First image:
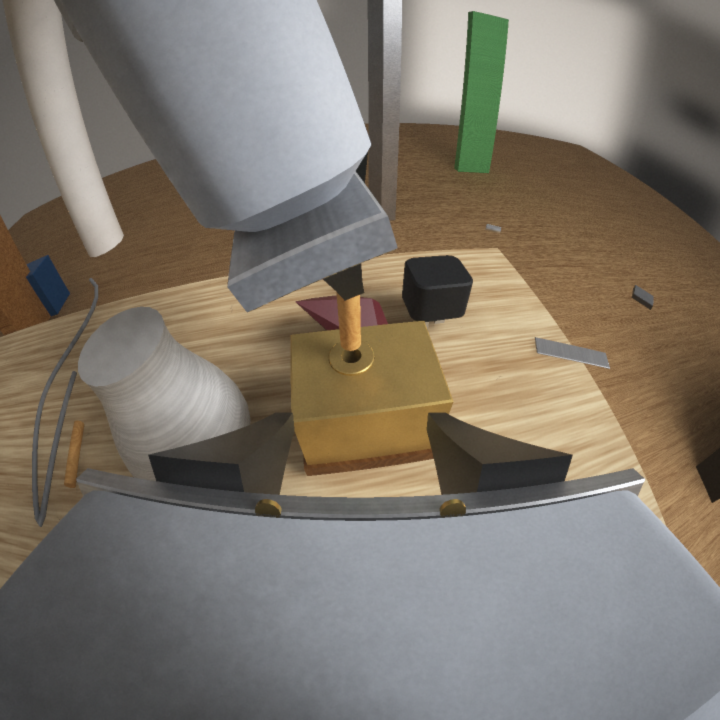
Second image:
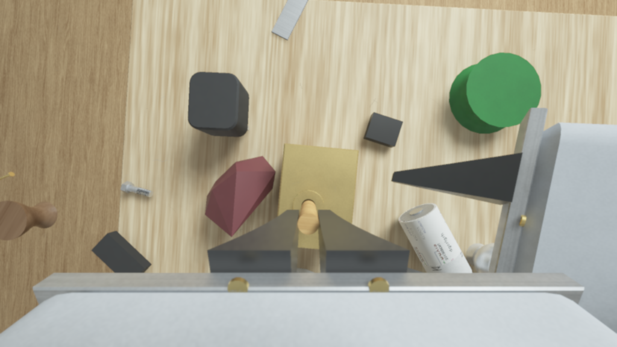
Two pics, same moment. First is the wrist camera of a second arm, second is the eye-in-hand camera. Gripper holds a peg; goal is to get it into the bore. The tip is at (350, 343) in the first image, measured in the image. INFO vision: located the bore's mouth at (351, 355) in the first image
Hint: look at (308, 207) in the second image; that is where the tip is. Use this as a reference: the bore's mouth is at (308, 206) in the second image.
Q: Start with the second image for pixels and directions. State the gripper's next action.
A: It's lined up and straight, so slide it straight in.
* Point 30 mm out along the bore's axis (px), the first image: (348, 306)
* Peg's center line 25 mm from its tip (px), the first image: (348, 300)
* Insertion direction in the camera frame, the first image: [0.01, 0.64, 0.77]
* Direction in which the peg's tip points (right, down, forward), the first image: [0.01, 0.64, 0.77]
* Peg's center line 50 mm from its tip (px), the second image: (308, 223)
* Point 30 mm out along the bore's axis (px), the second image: (308, 213)
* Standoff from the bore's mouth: 8.5 mm
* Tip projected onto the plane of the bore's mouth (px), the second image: (308, 206)
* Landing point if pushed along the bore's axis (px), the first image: (351, 355)
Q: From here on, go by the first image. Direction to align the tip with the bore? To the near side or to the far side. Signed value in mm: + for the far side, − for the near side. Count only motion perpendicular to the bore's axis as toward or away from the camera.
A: +0.1
